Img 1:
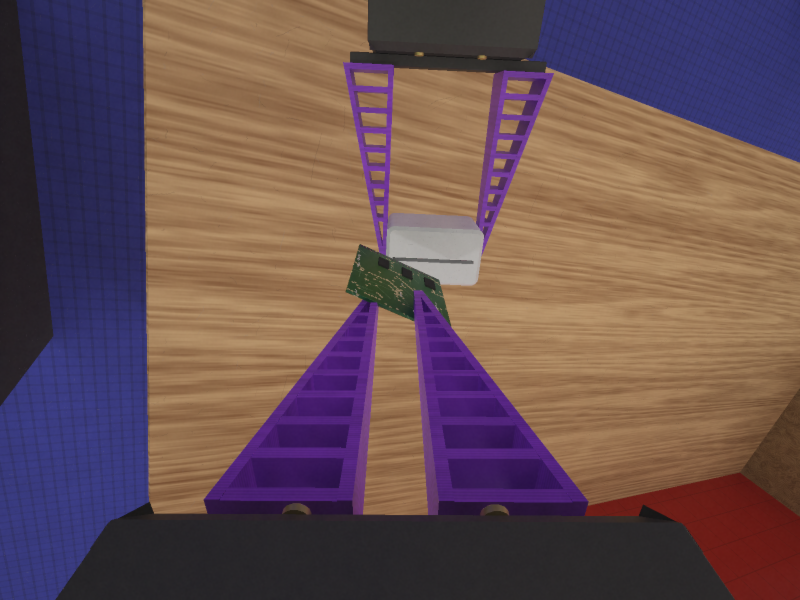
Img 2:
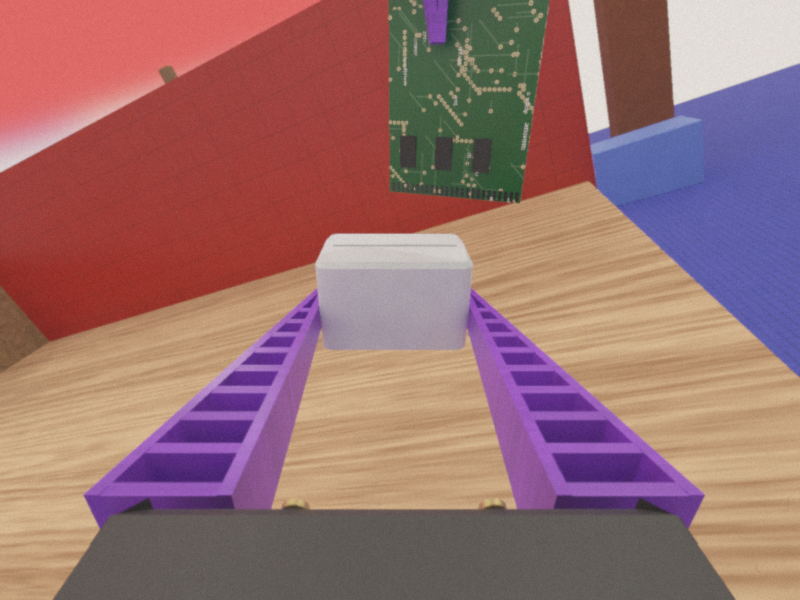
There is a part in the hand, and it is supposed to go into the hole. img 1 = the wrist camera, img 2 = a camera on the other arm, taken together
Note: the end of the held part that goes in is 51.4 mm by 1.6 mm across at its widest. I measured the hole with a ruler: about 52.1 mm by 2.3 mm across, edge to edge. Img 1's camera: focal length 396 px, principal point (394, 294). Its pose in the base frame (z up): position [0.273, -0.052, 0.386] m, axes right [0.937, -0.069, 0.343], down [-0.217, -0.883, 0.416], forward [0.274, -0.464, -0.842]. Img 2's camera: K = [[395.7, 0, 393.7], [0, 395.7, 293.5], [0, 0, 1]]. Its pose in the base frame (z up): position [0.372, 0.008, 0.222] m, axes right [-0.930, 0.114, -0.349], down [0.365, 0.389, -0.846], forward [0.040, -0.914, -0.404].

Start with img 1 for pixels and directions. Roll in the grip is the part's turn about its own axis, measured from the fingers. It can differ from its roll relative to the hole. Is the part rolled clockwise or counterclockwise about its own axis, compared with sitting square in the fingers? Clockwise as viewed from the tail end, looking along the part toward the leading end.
clockwise

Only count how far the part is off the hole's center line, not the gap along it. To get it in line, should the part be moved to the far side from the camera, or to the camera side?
To the far side from the camera, 9.4 mm.

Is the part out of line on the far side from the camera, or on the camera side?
On the camera side, 9.4 mm.

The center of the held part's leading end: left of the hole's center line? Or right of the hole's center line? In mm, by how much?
left, 20.3 mm

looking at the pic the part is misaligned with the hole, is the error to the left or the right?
to the left

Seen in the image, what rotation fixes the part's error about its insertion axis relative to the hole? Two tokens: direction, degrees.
anticlockwise 23

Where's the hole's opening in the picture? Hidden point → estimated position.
(432, 260)

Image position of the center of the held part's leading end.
(399, 263)

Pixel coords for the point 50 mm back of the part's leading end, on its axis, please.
(400, 298)

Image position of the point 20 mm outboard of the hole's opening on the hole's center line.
(435, 272)

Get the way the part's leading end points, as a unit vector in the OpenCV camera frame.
[0.01, -0.41, 0.91]

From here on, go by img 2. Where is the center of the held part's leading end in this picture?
(451, 196)

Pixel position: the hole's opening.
(395, 245)

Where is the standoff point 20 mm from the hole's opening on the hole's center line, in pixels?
(395, 197)

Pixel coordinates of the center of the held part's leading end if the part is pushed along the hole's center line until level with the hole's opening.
(448, 249)

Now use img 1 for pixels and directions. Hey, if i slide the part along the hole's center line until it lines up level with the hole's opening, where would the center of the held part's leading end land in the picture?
(399, 251)
